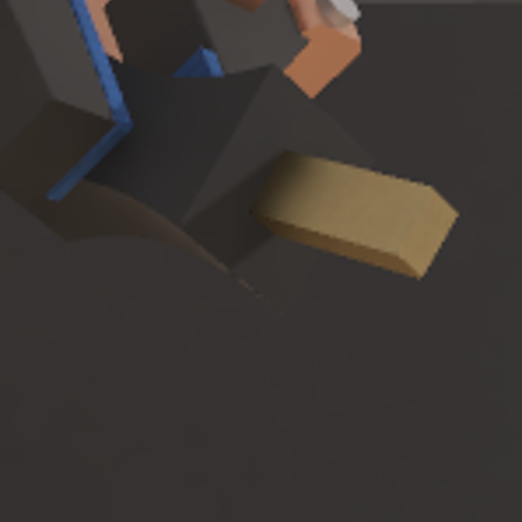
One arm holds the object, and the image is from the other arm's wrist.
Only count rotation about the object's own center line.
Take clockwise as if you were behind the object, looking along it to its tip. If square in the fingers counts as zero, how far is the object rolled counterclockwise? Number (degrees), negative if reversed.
16
